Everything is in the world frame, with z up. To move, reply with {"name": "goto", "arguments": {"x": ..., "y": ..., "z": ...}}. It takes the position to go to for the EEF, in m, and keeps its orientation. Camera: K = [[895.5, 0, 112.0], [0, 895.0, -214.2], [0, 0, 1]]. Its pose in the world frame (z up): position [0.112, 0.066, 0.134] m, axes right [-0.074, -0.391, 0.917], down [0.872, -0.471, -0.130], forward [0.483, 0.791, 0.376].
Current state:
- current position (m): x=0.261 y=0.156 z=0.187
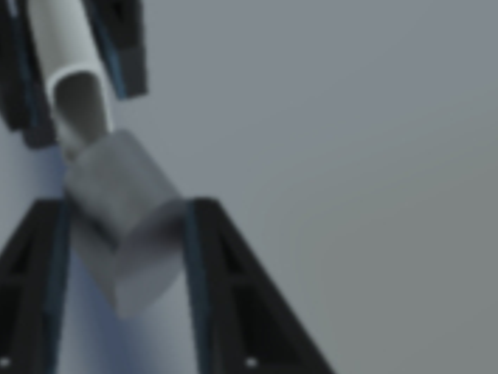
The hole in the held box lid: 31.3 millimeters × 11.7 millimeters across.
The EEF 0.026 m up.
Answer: {"name": "goto", "arguments": {"x": 0.261, "y": 0.156, "z": 0.213}}
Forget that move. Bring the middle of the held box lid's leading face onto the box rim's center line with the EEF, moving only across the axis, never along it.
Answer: {"name": "goto", "arguments": {"x": 0.255, "y": 0.156, "z": 0.186}}
